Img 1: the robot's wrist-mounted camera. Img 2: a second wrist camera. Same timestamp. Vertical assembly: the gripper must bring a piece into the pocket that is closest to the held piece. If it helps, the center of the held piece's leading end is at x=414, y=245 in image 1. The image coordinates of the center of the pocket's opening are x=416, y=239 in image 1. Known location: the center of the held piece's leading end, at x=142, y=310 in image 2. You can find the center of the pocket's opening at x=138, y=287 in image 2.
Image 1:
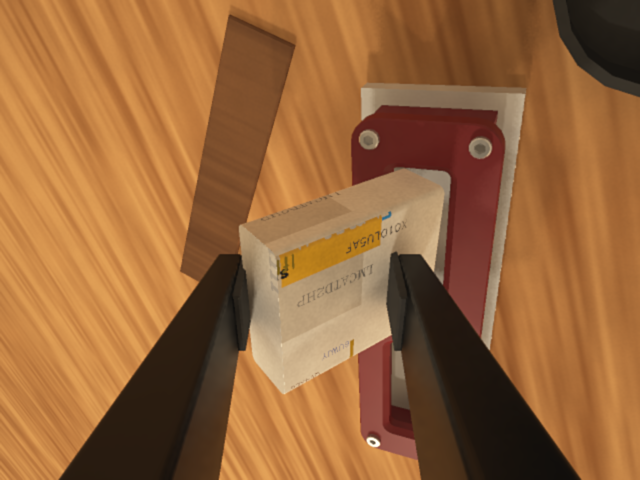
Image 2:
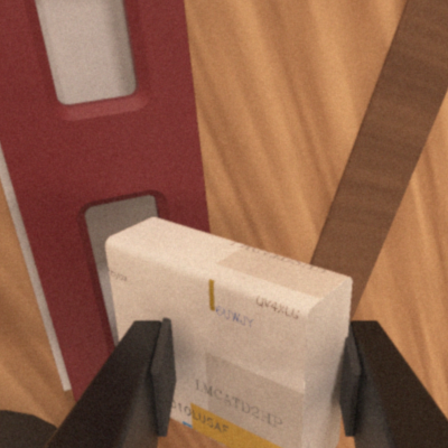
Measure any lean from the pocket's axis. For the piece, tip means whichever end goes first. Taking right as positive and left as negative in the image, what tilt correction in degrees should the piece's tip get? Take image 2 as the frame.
31°
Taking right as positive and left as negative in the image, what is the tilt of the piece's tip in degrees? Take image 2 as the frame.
-31°
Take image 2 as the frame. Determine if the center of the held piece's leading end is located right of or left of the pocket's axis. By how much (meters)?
left, 0.001 m
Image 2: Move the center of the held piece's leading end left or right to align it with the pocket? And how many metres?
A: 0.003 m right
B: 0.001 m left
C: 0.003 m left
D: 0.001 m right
D
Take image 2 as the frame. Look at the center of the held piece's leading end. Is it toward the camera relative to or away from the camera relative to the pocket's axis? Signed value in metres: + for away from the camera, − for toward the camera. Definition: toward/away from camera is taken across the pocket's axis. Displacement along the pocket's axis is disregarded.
0.002
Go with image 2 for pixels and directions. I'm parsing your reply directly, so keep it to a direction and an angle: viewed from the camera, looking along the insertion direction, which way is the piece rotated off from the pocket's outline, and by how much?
clockwise 4°
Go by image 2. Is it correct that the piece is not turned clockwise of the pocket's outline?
No
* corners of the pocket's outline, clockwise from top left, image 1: x=389, y=169, x=449, y=175, x=440, y=303, x=388, y=293
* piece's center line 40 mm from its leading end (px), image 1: x=289, y=301
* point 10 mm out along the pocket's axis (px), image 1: x=408, y=258
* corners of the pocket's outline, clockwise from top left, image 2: x=84, y=212, x=158, y=196, x=182, y=349, x=120, y=366
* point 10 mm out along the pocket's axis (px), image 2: x=148, y=308
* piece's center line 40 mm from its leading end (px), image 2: x=292, y=373
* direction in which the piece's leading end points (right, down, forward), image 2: [-0.81, -0.29, 0.51]
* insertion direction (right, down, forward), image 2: [-0.37, -0.48, 0.80]
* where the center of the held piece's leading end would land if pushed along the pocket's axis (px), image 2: x=135, y=296
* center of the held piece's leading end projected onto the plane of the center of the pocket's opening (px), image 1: x=420, y=233
